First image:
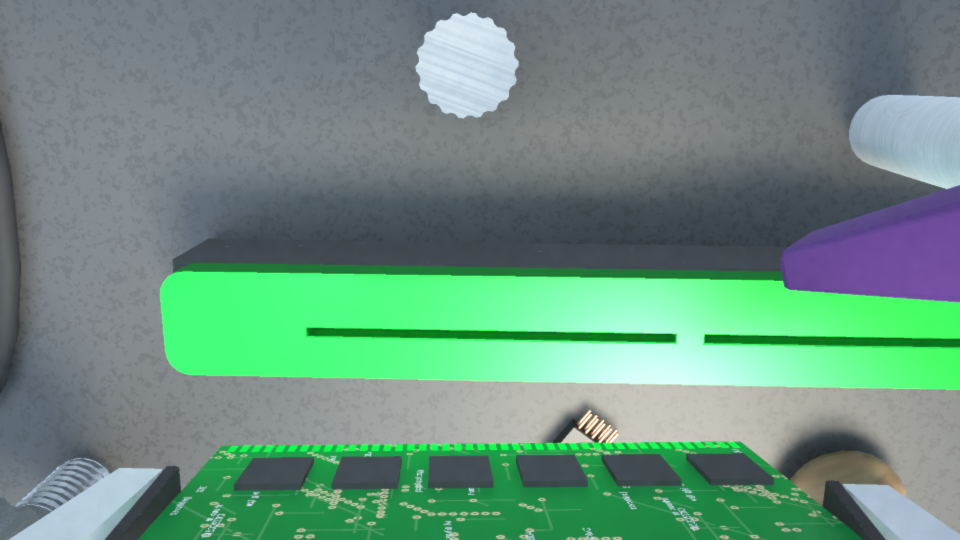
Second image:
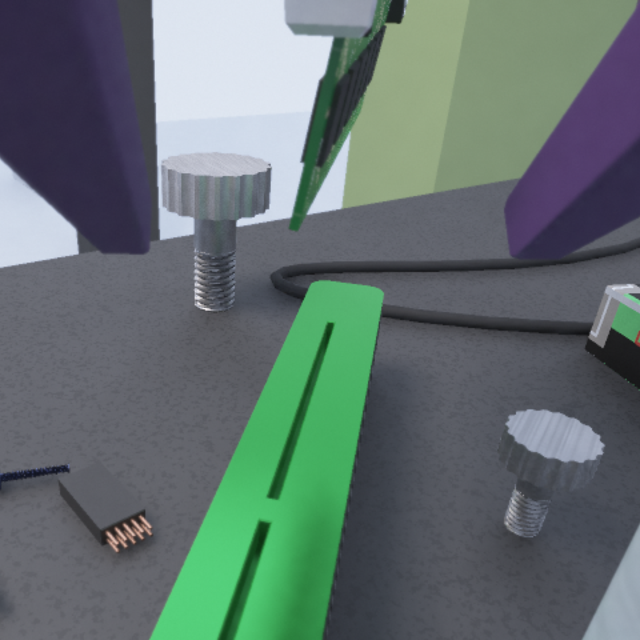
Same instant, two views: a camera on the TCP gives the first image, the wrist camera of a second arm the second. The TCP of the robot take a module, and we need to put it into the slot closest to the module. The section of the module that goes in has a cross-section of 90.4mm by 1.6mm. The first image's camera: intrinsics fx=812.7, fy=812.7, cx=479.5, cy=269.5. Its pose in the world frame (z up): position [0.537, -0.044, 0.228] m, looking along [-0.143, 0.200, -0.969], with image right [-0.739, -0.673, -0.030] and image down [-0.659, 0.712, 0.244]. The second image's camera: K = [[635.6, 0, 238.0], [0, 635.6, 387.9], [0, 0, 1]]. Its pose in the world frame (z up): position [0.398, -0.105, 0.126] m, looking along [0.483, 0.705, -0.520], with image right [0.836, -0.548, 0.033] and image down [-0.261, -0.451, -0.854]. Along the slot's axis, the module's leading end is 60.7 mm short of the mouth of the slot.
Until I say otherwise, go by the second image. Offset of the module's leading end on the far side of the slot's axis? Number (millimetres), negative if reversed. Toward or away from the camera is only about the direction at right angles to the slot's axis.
-0.2

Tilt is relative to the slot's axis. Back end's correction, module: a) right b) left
b

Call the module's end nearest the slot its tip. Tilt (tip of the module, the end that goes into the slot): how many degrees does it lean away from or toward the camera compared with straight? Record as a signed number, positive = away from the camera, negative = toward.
6°

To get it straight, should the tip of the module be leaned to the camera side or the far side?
Lean it 6° to the camera side.

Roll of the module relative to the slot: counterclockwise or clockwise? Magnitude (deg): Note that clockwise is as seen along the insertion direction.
0 degrees
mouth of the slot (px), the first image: (490, 335)
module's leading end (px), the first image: (485, 447)
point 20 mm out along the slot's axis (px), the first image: (488, 364)
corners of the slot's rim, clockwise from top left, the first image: (313, 328), (668, 334), (668, 342), (313, 336)
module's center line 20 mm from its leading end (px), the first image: (492, 487)
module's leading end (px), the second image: (333, 156)
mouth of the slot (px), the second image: (308, 390)
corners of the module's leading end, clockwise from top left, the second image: (353, 112), (359, 114), (300, 227), (290, 224)
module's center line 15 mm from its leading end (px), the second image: (352, 83)
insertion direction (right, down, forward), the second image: [-0.03, 0.85, 0.52]
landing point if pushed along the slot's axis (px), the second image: (308, 391)
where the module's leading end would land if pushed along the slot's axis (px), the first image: (491, 335)

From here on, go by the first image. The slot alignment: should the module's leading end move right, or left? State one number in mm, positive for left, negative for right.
0.2
